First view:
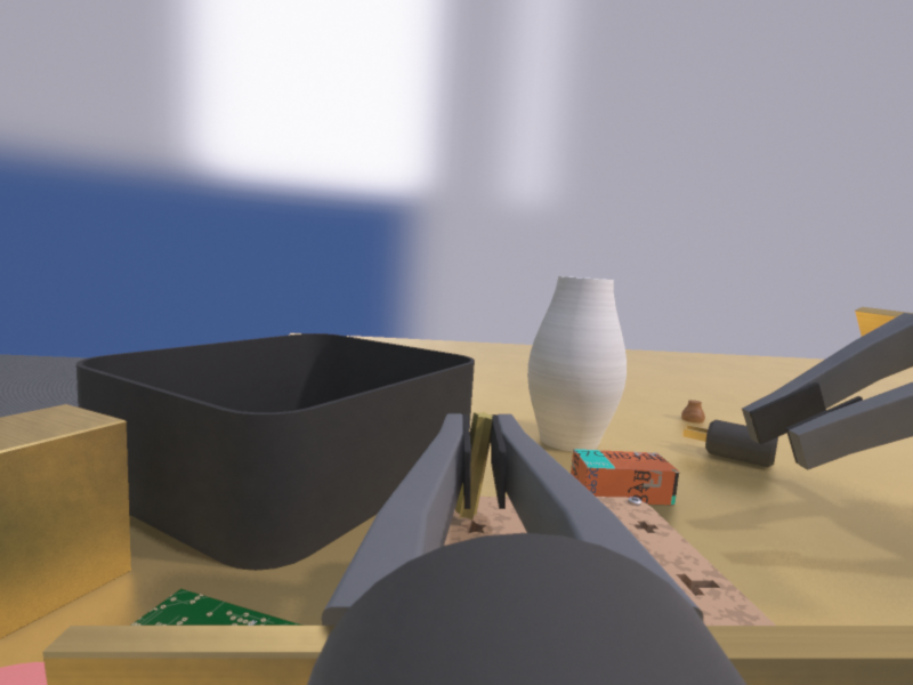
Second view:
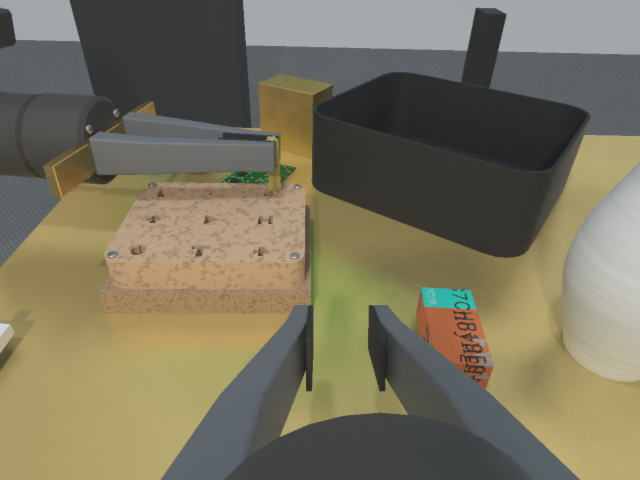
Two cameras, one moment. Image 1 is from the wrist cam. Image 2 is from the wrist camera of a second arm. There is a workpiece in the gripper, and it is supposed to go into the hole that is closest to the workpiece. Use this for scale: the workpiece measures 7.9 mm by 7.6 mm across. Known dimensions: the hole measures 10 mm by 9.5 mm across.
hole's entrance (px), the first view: (474, 527)
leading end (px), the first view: (465, 514)
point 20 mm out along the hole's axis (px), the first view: (478, 473)
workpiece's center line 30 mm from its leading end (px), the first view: (480, 435)
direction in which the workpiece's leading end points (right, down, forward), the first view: [-0.17, 0.97, 0.15]
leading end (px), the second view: (274, 188)
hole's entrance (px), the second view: (269, 193)
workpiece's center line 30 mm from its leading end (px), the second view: (272, 149)
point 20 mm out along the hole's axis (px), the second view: (267, 167)
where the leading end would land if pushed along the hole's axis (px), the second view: (275, 191)
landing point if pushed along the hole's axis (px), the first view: (465, 522)
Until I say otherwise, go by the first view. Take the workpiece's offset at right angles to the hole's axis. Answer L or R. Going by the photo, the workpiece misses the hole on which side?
L
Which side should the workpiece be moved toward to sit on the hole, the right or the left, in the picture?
right
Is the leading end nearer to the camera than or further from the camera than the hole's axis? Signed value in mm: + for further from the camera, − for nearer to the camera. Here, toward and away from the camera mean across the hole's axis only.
3.2
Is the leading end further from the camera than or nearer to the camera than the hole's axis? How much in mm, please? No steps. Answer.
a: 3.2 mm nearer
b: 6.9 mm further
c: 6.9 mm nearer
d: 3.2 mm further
d
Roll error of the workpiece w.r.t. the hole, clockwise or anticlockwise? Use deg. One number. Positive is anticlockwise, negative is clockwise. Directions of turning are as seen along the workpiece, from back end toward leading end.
-7
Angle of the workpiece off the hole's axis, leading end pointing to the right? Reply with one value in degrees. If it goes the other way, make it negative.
-6
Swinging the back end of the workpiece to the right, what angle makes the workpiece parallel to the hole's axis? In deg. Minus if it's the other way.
-6
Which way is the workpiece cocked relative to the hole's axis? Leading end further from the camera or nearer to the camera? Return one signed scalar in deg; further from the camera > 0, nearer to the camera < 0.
0
